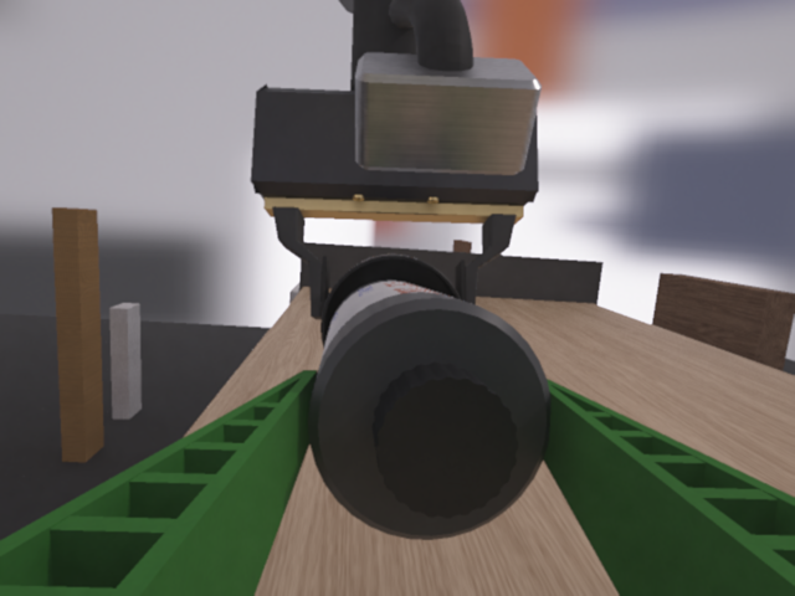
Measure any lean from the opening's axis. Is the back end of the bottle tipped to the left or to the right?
right
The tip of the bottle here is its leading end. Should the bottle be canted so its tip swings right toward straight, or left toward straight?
Right
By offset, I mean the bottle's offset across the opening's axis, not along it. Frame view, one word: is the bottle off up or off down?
down
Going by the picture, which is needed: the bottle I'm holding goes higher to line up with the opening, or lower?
higher
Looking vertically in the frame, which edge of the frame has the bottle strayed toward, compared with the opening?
The bottom edge
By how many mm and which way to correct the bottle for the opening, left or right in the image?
2.4 mm right
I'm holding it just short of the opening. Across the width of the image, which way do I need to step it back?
To the right.
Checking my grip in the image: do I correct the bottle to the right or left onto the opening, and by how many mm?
Right, 2.4 mm
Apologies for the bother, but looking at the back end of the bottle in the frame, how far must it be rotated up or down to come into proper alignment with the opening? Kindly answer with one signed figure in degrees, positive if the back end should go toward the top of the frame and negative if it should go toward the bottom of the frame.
-2°
